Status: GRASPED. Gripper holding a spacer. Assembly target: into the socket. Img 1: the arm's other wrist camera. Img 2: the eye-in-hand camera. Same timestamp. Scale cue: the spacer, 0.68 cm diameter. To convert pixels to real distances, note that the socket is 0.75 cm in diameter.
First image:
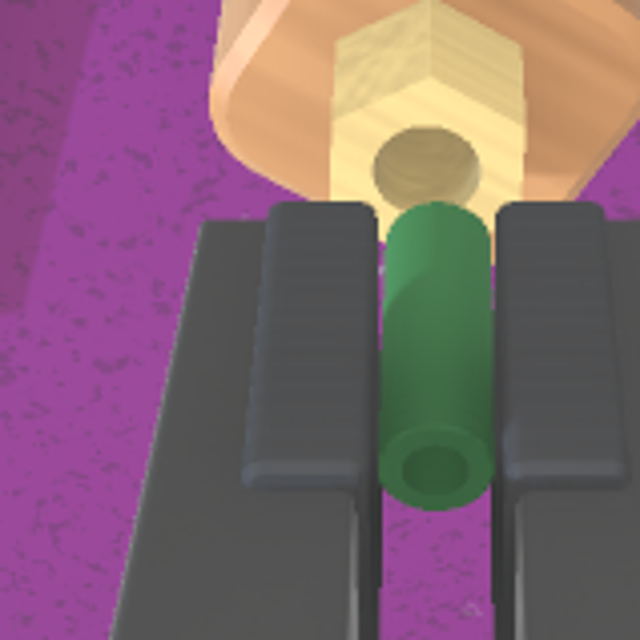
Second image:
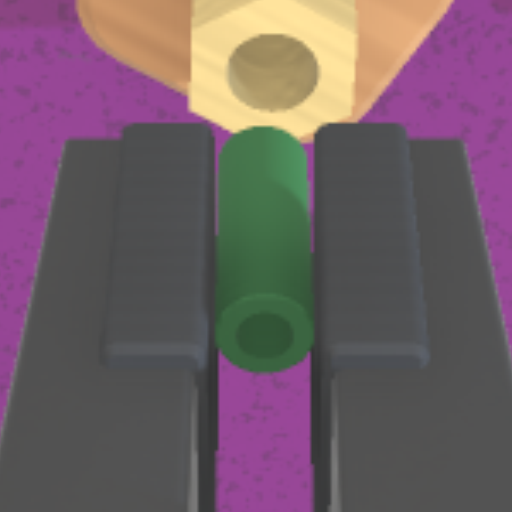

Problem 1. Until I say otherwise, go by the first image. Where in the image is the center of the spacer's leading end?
(438, 244)
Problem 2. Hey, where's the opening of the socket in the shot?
(426, 171)
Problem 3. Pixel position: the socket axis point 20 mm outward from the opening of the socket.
(425, 350)
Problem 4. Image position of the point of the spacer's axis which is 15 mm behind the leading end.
(436, 396)
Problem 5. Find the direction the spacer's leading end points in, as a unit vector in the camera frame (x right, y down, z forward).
[0.01, -0.62, 0.78]
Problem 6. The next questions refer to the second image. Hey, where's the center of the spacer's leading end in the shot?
(262, 163)
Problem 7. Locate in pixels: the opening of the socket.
(272, 73)
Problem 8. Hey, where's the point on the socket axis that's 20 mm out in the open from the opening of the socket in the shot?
(273, 222)
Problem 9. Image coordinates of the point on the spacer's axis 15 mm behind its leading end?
(264, 279)
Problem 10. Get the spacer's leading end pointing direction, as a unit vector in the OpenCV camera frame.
[-0.01, -0.56, 0.83]
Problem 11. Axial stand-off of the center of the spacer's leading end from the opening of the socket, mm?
11 mm
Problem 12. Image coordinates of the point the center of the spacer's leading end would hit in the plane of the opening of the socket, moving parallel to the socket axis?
(262, 87)
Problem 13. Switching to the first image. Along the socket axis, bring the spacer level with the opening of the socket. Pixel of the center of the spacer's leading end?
(438, 154)
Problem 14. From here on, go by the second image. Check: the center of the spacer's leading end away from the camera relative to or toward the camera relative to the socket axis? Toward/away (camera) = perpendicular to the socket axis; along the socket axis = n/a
Away
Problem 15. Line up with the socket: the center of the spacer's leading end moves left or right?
Right
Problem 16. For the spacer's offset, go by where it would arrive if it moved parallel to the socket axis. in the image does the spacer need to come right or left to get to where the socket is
right
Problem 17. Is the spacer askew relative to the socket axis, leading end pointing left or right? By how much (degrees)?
0°
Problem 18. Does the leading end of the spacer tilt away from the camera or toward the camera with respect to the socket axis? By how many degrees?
2° away
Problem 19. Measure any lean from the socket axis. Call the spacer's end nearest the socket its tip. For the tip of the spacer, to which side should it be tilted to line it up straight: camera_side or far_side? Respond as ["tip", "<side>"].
["tip", "camera_side"]
